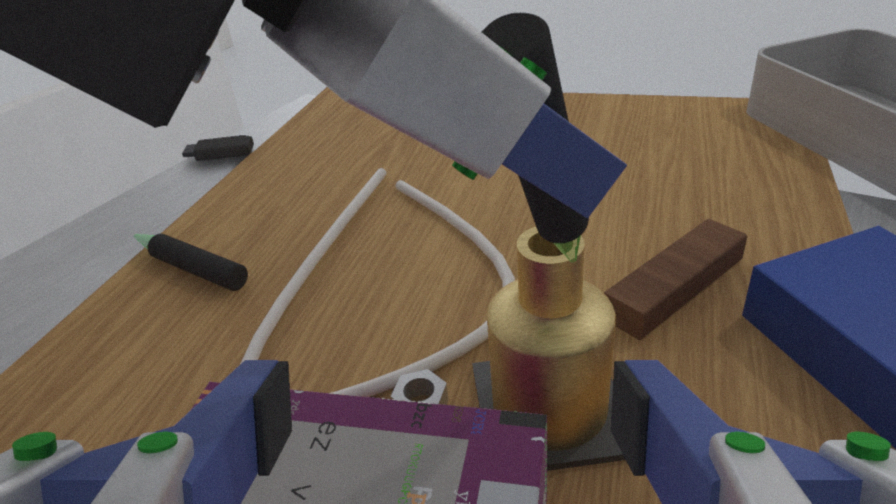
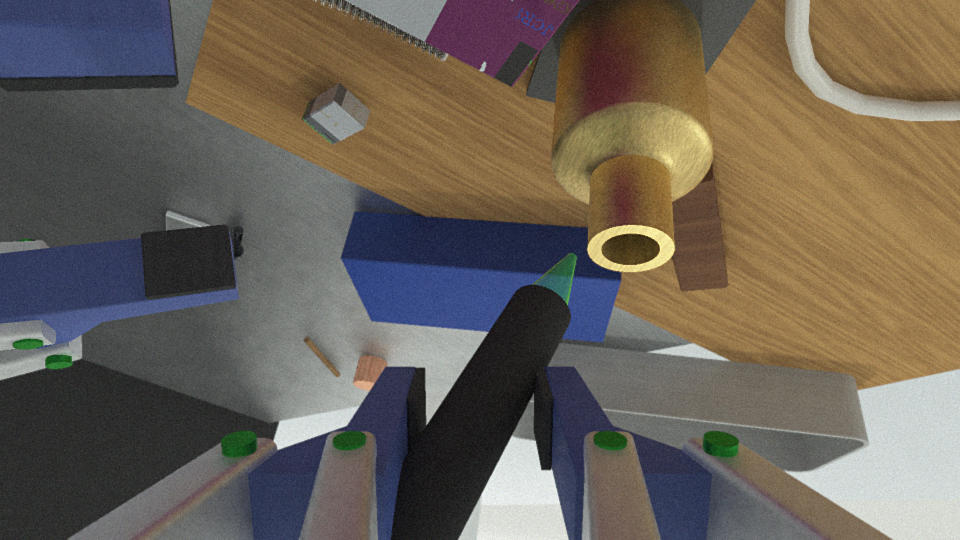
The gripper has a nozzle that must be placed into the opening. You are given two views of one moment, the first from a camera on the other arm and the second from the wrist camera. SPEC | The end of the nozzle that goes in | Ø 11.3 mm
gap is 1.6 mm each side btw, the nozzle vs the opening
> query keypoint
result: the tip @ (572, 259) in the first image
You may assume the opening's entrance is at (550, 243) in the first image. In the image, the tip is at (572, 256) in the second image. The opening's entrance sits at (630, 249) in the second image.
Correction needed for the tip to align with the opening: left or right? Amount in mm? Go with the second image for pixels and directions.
right, 14.3 mm
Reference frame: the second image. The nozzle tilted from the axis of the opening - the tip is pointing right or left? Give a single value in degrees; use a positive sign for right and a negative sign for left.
15
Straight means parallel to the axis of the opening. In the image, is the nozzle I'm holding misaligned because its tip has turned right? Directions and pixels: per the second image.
Yes
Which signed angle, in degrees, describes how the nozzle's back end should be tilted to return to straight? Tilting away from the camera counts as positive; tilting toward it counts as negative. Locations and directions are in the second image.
+22°
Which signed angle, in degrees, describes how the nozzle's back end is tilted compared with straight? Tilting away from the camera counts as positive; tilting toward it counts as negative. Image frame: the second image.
-22°
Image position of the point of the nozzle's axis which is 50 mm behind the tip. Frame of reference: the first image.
(544, 159)
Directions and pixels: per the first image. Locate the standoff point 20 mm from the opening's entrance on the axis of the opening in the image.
(550, 188)
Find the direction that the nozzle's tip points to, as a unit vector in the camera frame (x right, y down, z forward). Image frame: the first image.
[0.29, 0.47, 0.83]
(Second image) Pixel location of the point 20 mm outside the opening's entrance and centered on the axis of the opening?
(630, 320)
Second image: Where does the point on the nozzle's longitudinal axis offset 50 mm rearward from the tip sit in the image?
(488, 398)
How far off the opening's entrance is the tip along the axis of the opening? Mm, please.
3.2 mm
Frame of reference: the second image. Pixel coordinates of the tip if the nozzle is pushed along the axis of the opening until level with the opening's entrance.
(572, 245)
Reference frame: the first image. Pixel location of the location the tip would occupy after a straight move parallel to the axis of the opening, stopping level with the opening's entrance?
(572, 267)
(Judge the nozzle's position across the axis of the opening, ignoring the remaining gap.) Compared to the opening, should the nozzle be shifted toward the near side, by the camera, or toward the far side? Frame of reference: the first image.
Toward the far side, 12.6 mm.
